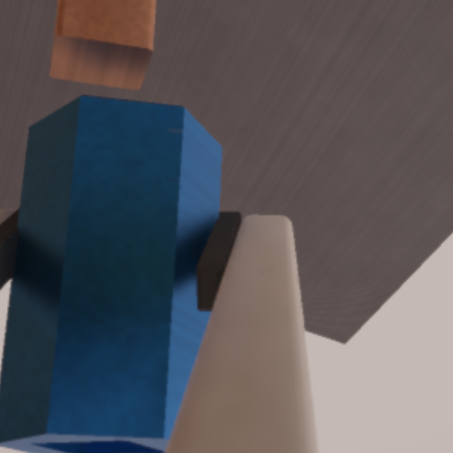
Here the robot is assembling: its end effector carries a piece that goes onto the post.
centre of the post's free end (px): (100, 63)
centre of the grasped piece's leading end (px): (127, 134)
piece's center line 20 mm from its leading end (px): (112, 321)
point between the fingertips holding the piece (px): (131, 228)
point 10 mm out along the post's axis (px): (92, 153)
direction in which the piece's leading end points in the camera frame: [0.01, -0.94, 0.34]
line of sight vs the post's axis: 62°
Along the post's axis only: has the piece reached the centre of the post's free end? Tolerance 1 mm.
no
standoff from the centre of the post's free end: 6 mm
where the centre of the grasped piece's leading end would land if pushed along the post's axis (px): (131, 82)
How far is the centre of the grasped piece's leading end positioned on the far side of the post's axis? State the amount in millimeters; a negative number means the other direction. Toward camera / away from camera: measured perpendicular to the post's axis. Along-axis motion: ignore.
3
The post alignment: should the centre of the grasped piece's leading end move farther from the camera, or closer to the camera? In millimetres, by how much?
3 mm closer
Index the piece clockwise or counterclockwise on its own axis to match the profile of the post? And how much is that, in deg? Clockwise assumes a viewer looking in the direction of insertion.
34° clockwise
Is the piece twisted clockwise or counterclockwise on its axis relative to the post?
counterclockwise
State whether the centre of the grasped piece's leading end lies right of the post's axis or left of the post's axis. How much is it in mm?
3 mm right
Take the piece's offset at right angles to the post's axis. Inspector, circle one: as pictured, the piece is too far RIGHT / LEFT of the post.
Right
